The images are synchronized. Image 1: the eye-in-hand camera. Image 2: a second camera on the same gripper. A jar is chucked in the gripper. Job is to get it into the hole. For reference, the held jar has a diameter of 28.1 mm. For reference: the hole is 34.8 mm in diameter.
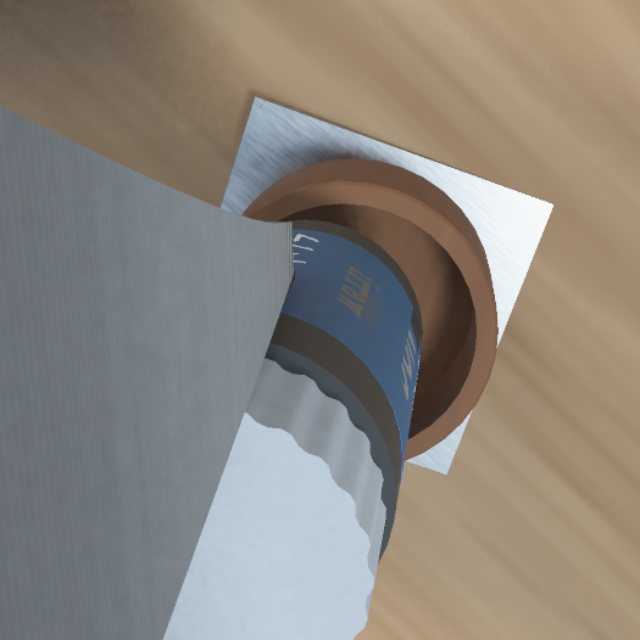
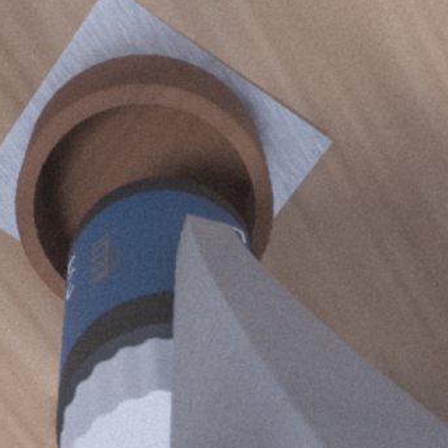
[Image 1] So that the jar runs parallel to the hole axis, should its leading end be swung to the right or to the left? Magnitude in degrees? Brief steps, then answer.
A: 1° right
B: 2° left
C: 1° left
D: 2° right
Leading end at (311, 326)
50 mm back along its center line: (233, 490)
If it were straight, that would be at (254, 493)
The difference has a component of 21.0 px to the left
At about 11.74 px/mm, that's 21.0 / 11.74 = 1.8 mm
Its rear end leans asin(1.8 / 50) = 2° that way, so its leading end points to the right
Answer: B

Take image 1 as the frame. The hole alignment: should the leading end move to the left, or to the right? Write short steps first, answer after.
Leading end at (311, 326), hole at (346, 332)
Gap along the axis ≈ 9.2 mm
Pushed straight in, it lands at (318, 307)
Its miss has a component of 33.9 px to the left
Scale that way ≈ 7.55 px/mm
Offset = 33.9 / 7.55 = 4.5 mm
Answer: right

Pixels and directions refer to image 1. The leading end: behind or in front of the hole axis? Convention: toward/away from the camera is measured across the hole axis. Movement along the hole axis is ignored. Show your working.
Image 1: leading end at (311, 326), hole at (346, 332)
Image 2: leading end at (161, 259), hole at (144, 211)
Let g be the gap along the axis, d the offset away from image 1's camera, and s the offset to the right in image 1
s ≈ -4.5 mm
In image 1 it looks 0.3 mm out along the axis: 0.3 g + 0.95 d + 0.04 s = 0.3
In image 2 it looks 7.2 mm out along the axis: 0.34 g - 0.81 d - 0.47 s = 7.2
Solving: g = 9.2 mm, d = -2.4 mm
Answer: in front
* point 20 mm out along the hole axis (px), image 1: (334, 382)
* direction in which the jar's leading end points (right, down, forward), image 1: [0.03, -0.30, 0.95]
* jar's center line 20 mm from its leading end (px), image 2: (166, 316)
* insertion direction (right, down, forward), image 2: [-0.03, -0.42, 0.90]
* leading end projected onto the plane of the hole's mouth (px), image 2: (161, 237)

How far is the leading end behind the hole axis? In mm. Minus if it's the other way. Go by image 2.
4.3

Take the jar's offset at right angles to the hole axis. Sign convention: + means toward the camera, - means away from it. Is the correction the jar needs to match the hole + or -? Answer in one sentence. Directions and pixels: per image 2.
The correction is +.
